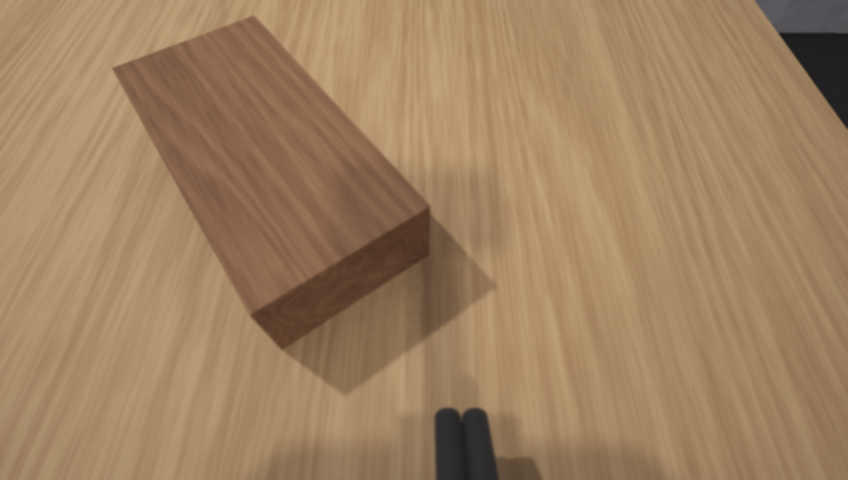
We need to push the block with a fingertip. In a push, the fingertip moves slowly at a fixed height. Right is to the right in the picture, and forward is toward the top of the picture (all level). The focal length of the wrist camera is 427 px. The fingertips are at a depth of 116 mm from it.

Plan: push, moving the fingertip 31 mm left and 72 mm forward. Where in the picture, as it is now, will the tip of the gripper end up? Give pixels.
[367, 205]

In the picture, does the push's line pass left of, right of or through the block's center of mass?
Right of it

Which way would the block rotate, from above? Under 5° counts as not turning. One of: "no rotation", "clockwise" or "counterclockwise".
counterclockwise
